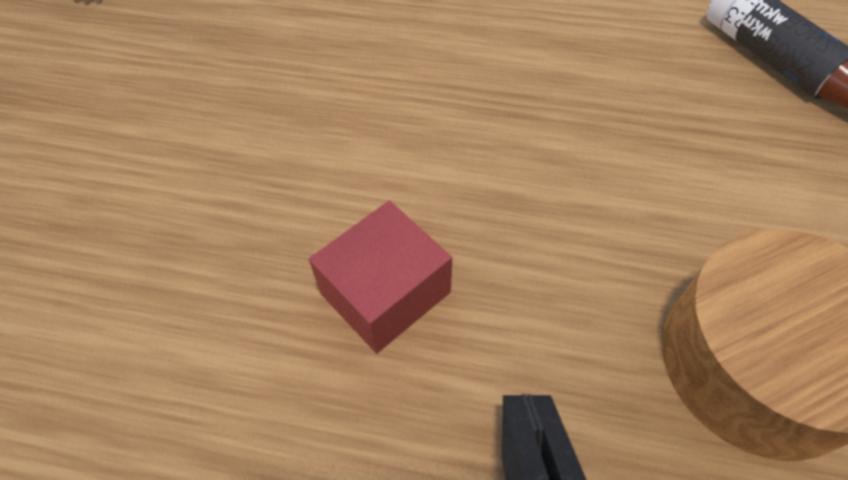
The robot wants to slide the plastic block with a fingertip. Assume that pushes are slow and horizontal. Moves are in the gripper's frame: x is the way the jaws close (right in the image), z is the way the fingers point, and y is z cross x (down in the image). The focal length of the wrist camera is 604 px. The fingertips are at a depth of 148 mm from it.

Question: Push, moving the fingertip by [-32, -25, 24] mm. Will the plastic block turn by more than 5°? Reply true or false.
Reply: false
